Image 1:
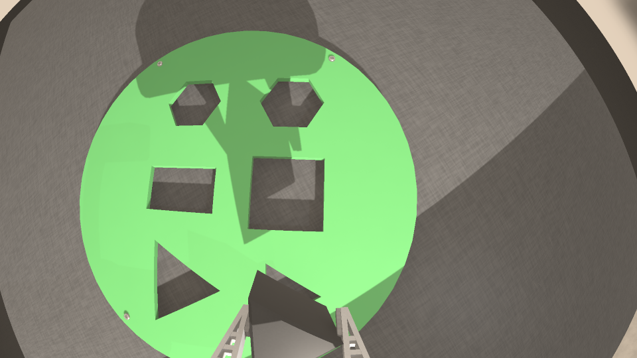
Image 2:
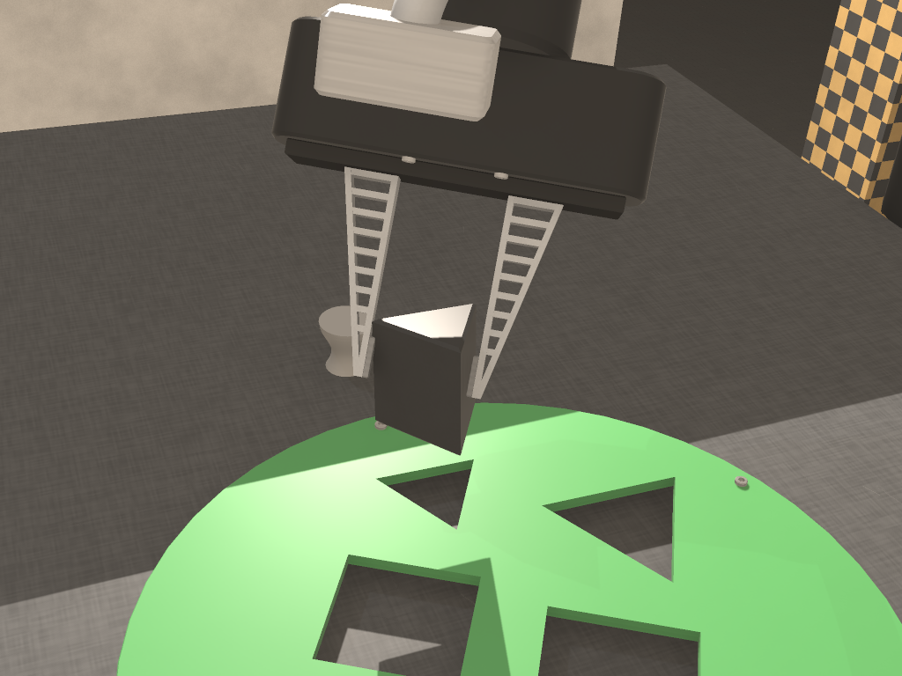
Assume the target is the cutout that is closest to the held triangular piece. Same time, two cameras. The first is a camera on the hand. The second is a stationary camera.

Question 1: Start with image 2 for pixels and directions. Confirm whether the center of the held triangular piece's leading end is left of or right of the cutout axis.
left

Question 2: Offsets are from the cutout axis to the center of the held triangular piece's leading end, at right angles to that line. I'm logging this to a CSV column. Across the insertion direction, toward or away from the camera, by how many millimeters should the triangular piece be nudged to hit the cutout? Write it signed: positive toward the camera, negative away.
-1

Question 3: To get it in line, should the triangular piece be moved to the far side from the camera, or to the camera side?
To the far side from the camera, 1 mm.

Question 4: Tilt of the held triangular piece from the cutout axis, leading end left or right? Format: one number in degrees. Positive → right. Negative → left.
4

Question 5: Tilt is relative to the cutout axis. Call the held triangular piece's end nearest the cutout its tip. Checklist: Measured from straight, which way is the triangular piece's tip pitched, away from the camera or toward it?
The tip is pitched 8° toward the camera.

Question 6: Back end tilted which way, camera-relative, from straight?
Away from the camera.
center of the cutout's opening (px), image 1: (283, 295)
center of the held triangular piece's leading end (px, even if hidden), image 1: (281, 306)
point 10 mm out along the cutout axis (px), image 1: (282, 299)
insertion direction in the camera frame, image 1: [-0.06, 0.22, 0.97]
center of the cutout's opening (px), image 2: (435, 488)
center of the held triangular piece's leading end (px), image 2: (437, 427)
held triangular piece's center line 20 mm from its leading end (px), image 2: (436, 381)
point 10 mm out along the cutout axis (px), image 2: (436, 469)
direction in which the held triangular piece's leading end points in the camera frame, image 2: [0.00, 0.90, 0.44]
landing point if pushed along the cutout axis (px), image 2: (433, 489)
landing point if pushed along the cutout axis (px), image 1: (284, 294)

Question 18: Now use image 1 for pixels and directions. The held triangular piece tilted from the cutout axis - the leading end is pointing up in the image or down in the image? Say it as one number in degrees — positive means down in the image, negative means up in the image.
-8

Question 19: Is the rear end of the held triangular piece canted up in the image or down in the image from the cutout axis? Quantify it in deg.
8 degrees down

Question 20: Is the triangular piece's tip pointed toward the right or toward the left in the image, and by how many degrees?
Toward the left, 5°

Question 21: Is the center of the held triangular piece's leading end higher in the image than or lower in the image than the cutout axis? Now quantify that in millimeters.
1 mm higher
